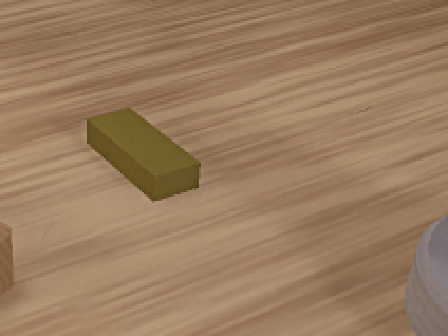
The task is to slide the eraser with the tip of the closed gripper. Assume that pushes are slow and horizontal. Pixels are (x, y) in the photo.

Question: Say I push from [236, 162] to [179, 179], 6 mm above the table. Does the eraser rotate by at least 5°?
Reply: Yes.
